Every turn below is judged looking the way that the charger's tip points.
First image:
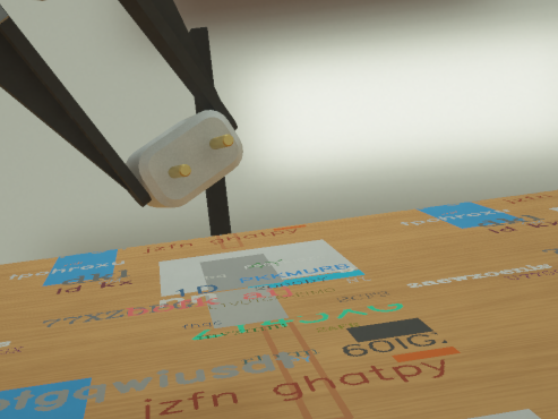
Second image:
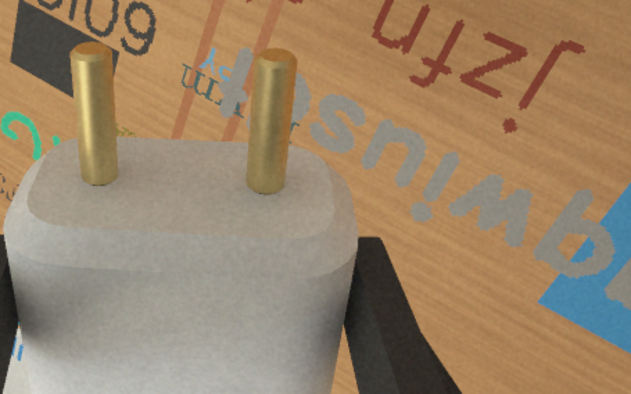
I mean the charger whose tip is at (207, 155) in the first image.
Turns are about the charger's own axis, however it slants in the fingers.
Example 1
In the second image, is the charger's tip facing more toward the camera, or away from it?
Toward

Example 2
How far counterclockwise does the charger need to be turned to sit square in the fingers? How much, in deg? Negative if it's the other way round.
-5

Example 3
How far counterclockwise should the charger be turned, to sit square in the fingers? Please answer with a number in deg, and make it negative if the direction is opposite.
-5

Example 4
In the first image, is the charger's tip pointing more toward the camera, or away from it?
Toward
